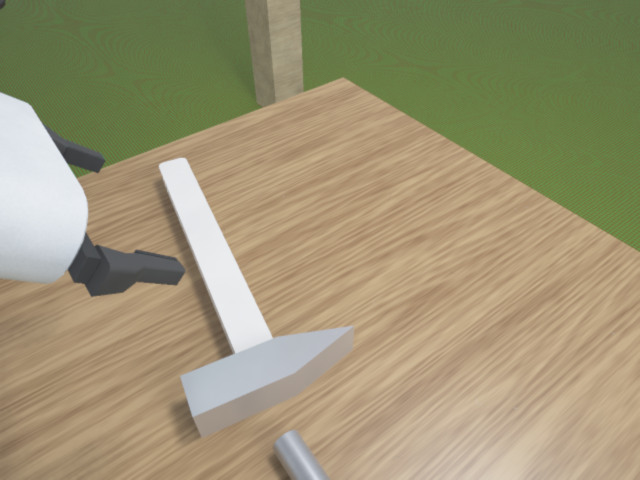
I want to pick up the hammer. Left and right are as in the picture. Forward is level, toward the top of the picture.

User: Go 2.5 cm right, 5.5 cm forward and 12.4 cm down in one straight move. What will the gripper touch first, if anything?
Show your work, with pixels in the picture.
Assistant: Path of the gripper's tip: (133, 210) to (230, 283)
Height above the table: 13.8 cm to 1.4 cm
After 12.6 cm, a finger hits the hammer at (191, 245).
Answer: The hammer
